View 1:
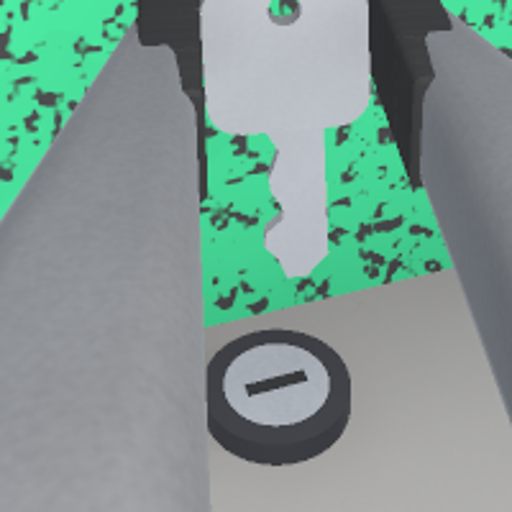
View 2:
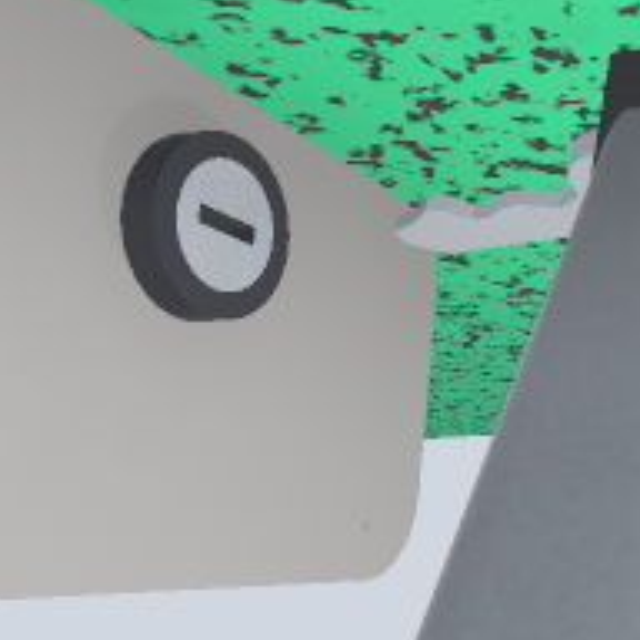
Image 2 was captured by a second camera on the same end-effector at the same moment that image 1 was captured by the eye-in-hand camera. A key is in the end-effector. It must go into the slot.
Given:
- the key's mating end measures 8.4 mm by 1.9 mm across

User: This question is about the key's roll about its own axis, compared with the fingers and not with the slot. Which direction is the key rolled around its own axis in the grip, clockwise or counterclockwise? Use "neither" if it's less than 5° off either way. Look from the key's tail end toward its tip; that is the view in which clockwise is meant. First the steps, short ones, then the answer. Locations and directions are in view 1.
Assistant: Across its tip, its midline runs from (286, 272) to (305, 271)
Square in the fingers, that would run from (286, 273) to (305, 271)
So it's rolled about 0°
=> neither
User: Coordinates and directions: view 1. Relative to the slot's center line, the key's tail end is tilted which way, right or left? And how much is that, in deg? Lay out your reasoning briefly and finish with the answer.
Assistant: Tip at (296, 272)
30 mm back along its center line: (286, 62)
If it were straight, that would be at (297, 65)
The difference has a component of 11.6 px left
At about 8.27 px/mm, that's 11.6 / 8.27 = 1.4 mm
Its tail end leans asin(1.4 / 30) = 3° that way, so its tip points right
=> left, 3°
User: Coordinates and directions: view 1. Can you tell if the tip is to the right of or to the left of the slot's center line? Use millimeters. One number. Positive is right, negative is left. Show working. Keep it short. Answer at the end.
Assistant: Tip at (296, 272), slot at (276, 382)
Gap along the axis ≈ 18.7 mm
Pushed straight in, it lands at (295, 385)
Its miss has a component of 18.8 px right
Scale that way ≈ 7.35 px/mm
Offset = 18.8 / 7.35 = 2.6 mm
=> 2.6
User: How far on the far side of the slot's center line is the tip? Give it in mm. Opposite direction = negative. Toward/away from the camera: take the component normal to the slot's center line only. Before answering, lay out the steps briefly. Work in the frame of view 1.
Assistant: View 1: tip at (296, 272), slot at (276, 382)
View 2: tip at (402, 229), slot at (227, 225)
Let g be the gap along the axis, d the offset away from view 1's camera, and s the offset to the right in view 1
s ≈ 2.6 mm
In view 1 it looks 13.0 mm out along the axis: 0.72 g + 0.7 d - 0.01 s = 13.0
In view 2 it looks 2.0 mm across the axis (down is positive): -0.76 d + 0.65 s = 2.0
Solving: g = 18.5 mm, d = -0.4 mm
=> -0.4
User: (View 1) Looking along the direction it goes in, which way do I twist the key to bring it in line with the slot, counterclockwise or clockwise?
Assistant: Twist it 13° counterclockwise.
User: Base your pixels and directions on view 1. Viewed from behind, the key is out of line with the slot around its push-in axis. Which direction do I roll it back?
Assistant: Counterclockwise
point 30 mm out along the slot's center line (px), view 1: (276, 195)
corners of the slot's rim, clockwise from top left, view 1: (244, 385), (303, 369), (308, 380), (248, 396)
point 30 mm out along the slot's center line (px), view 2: (495, 203)
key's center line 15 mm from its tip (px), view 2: (535, 211)
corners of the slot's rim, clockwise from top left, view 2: (200, 202), (256, 227), (253, 246), (196, 221)
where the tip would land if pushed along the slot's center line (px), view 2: (240, 242)
